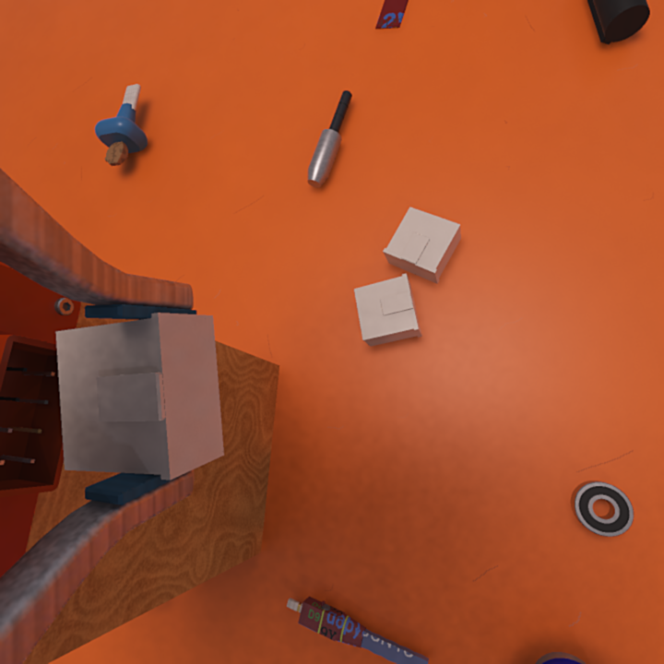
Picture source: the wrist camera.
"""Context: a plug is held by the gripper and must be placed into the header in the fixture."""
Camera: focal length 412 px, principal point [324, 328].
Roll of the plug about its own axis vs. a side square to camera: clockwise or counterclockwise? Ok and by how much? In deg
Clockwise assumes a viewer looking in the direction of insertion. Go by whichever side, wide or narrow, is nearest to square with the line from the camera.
Counterclockwise, 6°
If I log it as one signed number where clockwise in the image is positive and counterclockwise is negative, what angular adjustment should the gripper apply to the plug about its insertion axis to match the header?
14°
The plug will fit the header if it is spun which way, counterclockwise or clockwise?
clockwise
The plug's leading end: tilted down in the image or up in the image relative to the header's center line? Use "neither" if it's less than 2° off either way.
Down
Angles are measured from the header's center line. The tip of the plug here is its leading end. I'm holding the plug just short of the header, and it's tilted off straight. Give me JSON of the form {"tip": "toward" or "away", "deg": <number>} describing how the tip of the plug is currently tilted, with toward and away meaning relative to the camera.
{"tip": "away", "deg": 4}
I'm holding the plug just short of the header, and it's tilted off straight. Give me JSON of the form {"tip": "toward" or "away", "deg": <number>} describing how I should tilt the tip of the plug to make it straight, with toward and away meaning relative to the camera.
{"tip": "toward", "deg": 4}
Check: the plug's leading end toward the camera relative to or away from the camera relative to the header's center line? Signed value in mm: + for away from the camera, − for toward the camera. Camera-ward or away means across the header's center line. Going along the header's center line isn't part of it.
5.9
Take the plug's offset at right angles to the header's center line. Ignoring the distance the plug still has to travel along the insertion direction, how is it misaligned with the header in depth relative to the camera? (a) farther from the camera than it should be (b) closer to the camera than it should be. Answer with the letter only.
a
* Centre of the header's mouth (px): [34, 416]
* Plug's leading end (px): [92, 394]
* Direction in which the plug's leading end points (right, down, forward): [-0.92, 0.10, 0.38]
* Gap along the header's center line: 7.8 mm
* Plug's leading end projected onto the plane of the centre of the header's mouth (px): [65, 393]
